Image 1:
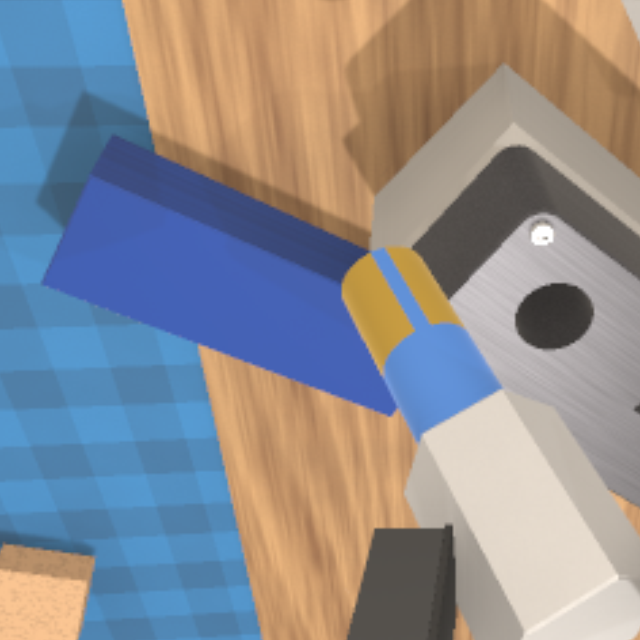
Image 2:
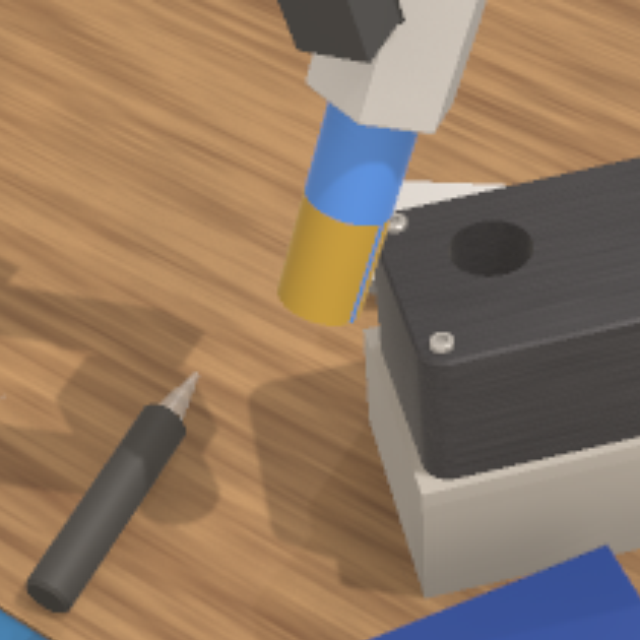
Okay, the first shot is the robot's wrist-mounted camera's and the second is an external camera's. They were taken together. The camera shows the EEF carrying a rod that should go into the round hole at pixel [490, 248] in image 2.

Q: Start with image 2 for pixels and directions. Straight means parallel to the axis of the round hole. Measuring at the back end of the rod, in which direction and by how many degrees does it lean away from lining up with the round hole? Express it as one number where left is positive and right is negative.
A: -20°

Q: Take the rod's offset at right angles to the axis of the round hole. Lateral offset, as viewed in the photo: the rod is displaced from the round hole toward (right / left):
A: Left

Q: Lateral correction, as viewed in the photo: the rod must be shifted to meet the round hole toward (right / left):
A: Right

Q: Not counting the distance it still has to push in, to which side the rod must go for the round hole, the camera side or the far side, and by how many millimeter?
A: To the far side, 19.5 mm.

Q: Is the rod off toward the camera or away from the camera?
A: toward the camera

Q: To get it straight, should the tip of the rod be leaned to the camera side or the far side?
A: Lean it 8° to the far side.

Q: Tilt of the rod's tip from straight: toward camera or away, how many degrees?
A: Toward, 8°
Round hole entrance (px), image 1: (554,317)
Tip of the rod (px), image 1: (383,281)
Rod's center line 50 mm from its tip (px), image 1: (492,472)
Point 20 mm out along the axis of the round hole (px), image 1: (573,372)
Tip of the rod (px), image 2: (319,299)
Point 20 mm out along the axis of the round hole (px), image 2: (489,168)
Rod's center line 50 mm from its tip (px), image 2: (387,67)
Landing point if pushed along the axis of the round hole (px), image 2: (322,325)
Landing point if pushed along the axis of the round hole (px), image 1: (382,263)

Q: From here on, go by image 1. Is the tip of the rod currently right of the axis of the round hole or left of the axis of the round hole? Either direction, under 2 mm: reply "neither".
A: Left

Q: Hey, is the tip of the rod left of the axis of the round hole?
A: Yes
